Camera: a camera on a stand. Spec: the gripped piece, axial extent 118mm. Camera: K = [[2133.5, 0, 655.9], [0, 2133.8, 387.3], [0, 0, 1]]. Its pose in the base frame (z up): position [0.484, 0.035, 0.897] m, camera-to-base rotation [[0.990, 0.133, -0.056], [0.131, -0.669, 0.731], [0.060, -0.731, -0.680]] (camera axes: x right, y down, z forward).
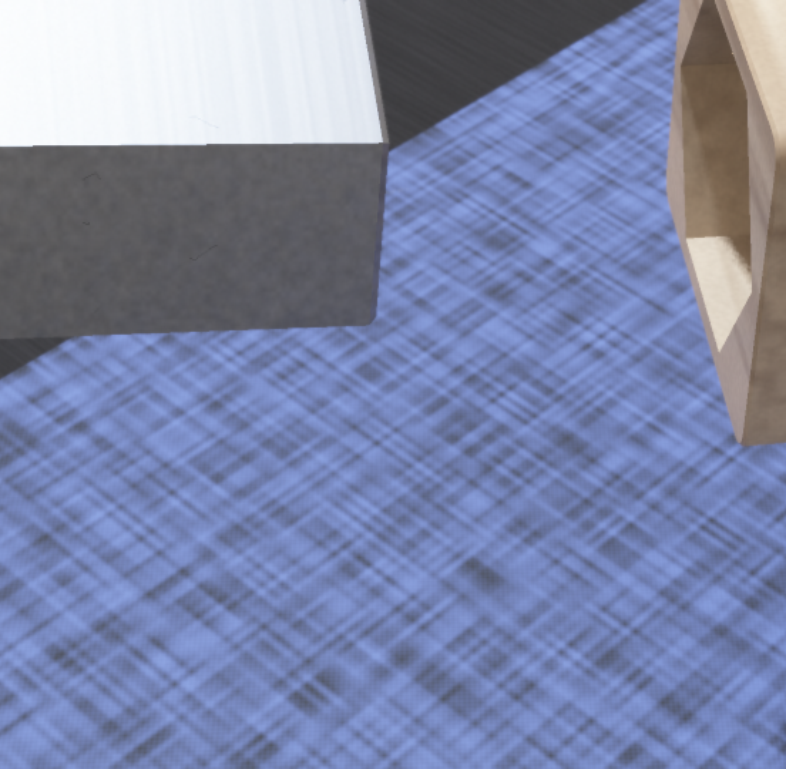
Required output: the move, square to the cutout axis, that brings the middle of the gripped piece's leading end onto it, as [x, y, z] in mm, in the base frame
[0.0, 0.1, -4.7]
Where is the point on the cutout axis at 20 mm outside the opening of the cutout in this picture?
[538, 182]
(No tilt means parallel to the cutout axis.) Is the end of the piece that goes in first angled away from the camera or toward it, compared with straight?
away
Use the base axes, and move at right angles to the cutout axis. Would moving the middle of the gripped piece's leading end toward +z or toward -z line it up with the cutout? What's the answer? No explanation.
-z
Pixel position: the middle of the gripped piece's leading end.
[351, 159]
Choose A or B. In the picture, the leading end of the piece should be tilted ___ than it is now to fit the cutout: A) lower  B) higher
B
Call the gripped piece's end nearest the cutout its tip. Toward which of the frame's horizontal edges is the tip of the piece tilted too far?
Toward the bottom edge
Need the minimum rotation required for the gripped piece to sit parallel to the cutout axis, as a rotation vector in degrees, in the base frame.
[2, -7, -6]
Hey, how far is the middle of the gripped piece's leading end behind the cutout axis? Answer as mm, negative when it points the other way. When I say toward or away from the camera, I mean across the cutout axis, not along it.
-3.0
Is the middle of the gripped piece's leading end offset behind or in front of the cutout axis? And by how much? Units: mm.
3.0 mm in front
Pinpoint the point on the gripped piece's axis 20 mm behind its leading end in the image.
[162, 161]
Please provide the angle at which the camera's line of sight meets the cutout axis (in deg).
78
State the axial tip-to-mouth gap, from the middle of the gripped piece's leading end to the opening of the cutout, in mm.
40.5
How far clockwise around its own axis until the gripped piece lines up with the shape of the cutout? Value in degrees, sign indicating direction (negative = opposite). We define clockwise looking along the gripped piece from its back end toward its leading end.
-19
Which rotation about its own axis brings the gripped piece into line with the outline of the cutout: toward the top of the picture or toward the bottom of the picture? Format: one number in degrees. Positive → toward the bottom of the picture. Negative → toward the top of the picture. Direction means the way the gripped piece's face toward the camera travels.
-19
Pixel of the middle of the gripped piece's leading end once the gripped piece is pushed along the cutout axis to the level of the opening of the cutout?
[717, 138]
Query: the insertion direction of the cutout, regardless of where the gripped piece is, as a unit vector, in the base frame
[0.95, 0.30, 0.00]
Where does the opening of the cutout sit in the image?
[713, 171]
